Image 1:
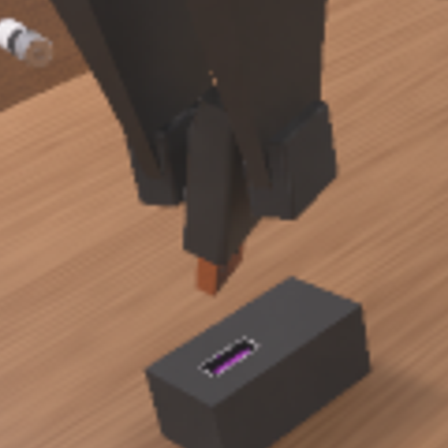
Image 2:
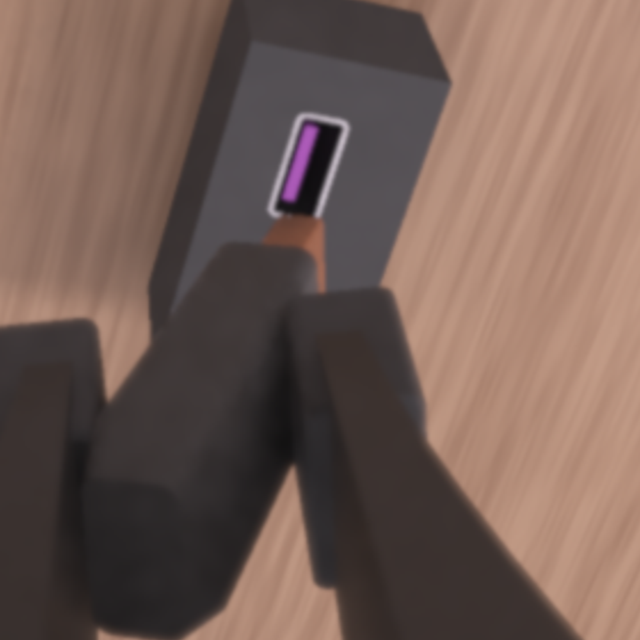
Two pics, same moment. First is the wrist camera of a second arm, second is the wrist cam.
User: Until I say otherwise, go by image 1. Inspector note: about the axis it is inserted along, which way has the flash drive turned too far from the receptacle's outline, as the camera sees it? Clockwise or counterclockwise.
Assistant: counterclockwise

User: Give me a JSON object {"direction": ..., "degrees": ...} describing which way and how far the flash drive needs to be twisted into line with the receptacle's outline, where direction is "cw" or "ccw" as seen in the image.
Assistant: {"direction": "cw", "degrees": 18}

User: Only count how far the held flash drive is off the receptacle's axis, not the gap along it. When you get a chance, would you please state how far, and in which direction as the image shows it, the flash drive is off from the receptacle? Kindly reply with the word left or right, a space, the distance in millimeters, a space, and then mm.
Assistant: right 1.7 mm

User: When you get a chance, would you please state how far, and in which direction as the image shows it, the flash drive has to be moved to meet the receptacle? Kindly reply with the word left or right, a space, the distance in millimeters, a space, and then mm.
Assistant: left 1.7 mm

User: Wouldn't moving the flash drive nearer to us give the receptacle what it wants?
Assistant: No

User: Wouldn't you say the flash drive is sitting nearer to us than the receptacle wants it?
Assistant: Yes

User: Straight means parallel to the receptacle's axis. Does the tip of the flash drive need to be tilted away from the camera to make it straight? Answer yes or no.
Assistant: no

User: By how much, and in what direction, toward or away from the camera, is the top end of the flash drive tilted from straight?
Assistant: 20° toward the camera

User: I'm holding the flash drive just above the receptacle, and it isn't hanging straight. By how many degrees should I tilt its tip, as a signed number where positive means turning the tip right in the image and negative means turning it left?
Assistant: 11°
